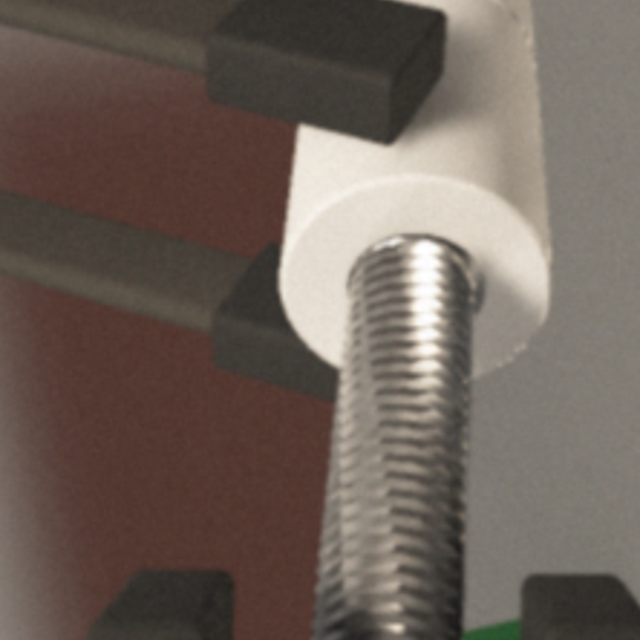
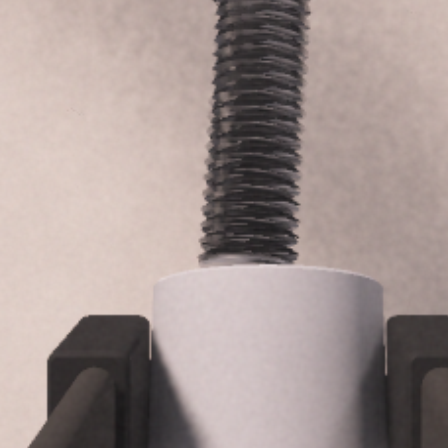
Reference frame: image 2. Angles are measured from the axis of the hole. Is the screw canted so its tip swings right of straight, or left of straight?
Left
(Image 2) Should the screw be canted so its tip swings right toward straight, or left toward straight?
Right
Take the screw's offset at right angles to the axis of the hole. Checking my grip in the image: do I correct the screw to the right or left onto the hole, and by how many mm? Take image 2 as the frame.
Right, 2.3 mm
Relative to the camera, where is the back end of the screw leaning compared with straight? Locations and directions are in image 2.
Toward the camera
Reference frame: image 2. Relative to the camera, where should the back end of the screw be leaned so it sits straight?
Away from the camera
